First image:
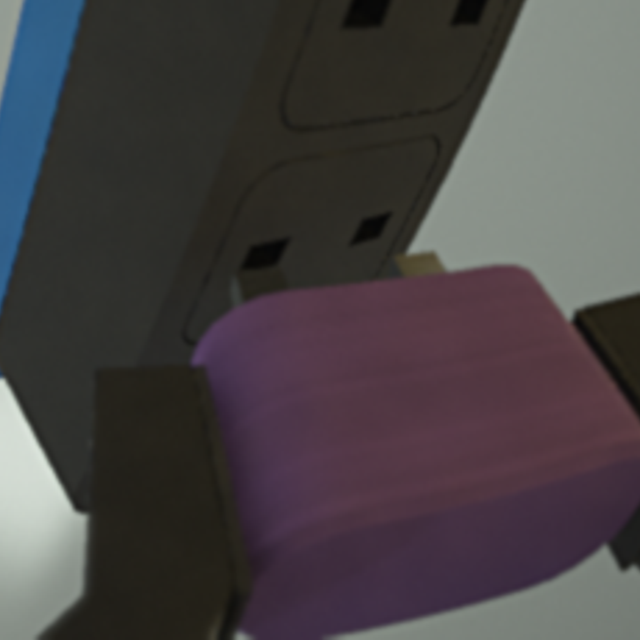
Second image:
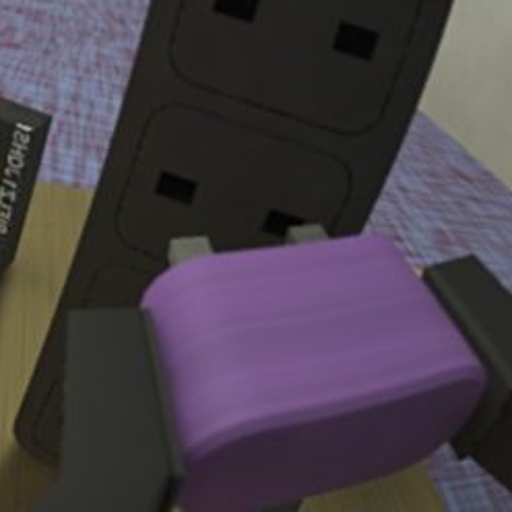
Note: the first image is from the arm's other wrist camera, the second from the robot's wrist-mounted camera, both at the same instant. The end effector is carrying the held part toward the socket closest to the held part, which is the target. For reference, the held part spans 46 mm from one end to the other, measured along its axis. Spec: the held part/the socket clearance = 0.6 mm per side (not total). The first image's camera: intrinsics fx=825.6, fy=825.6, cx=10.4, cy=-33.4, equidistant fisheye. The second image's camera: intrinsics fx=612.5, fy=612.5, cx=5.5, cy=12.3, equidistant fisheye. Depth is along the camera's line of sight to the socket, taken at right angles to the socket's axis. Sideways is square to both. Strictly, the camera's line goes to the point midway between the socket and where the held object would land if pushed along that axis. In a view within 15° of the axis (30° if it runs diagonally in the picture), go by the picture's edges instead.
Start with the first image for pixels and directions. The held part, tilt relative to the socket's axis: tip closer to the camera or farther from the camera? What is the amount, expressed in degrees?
farther, 22°
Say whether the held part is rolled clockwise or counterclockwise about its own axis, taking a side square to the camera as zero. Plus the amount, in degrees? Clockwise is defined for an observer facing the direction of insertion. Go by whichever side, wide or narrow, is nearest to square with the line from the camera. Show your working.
Across its tip, its midline runs from (231, 280) to (429, 260)
Square to the camera, that would run from (238, 318) to (429, 220)
So it's rolled about 29° clockwise
So: clockwise, 29°
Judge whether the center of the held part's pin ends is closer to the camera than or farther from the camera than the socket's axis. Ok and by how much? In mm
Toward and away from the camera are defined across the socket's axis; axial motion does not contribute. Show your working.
The first image: tip at (334, 271), socket at (321, 241)
The second image: tip at (245, 239), socket at (229, 207)
Let g be the gap along the axis, d the offset away from the first image's camera, and s the offset downward in the first image
s ≈ 1.5 mm
In the first image it looks 4.2 mm out along the axis: 0.89 g + 0.46 d = 4.2
In the second image it looks 5.1 mm out along the axis: 0.45 g - 0.64 d - 0.62 s = 5.1
Solving: g = 7.0 mm, d = -4.5 mm
So: closer, 4.5 mm
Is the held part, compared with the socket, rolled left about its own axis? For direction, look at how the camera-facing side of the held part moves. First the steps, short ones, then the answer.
Across its tip, its midline runs from (231, 280) to (429, 260)
Matched to the socket, that would run from (236, 262) to (422, 278)
So it's rolled about 13° left
So: yes
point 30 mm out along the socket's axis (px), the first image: (463, 385)
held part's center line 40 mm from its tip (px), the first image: (442, 513)
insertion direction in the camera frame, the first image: [-0.38, -0.41, 0.83]
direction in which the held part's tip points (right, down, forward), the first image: [0.03, -0.31, 0.95]
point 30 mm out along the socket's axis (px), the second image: (206, 297)
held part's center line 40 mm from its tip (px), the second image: (325, 419)
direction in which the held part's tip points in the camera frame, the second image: [0.03, -0.31, 0.95]
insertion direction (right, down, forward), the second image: [0.43, -0.15, 0.89]
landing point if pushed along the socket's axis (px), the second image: (249, 221)
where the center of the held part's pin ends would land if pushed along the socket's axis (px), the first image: (302, 239)
